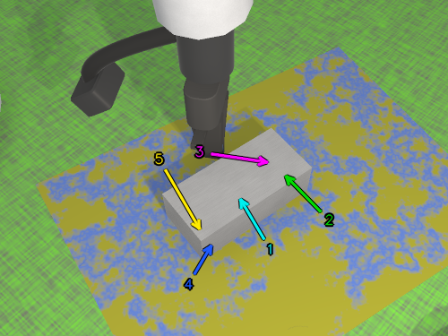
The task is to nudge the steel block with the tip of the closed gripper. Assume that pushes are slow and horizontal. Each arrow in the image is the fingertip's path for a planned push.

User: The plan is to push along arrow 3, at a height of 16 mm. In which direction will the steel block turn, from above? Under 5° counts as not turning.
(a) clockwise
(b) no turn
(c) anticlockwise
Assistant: a
